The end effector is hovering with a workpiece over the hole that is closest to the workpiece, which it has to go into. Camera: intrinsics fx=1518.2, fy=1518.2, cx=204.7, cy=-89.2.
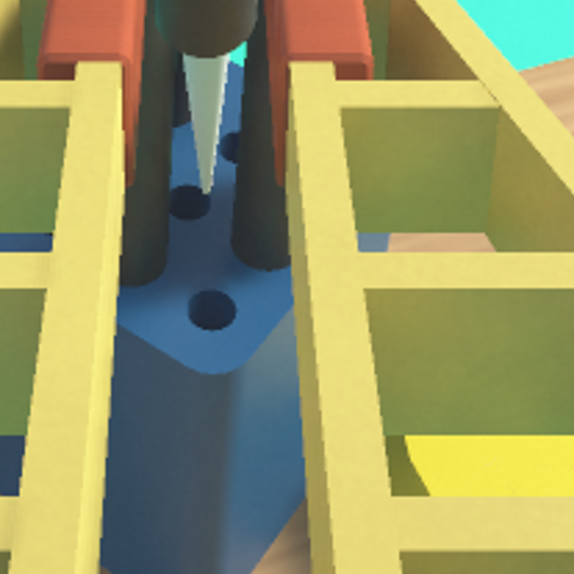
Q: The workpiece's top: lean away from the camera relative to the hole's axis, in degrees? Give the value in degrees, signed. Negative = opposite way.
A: -21
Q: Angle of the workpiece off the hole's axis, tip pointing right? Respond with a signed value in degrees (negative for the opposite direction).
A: +1
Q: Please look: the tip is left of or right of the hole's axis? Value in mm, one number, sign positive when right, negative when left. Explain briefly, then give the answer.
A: Tip at [206, 189], hole at [211, 309]
Gap along the axis ≈ 23.7 mm
Pushed straight in, it lands at [199, 296]
Its miss has a component of 12.5 px left
Scale that way ≈ 6.67 px/mm
Offset = 12.5 / 6.67 = 1.9 mm
Answer: -1.9
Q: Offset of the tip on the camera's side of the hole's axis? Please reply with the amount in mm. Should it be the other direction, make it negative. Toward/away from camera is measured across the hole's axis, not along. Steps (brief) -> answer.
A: Tip at [206, 189], hole at [211, 309]
Gap along the axis ≈ 23.7 mm
Pushed straight in, it lands at [199, 296]
Its miss has a component of 12.3 px away from the camera
Scale that way ≈ 5.42 px/mm
Offset = 12.3 / 5.42 = 2.3 mm
Answer: -2.3
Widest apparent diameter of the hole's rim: 50 px
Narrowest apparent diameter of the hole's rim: 41 px
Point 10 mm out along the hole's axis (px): [214, 266]
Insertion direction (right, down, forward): [-0.04, 0.79, 0.61]
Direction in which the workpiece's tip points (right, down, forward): [0.00, 0.52, 0.85]
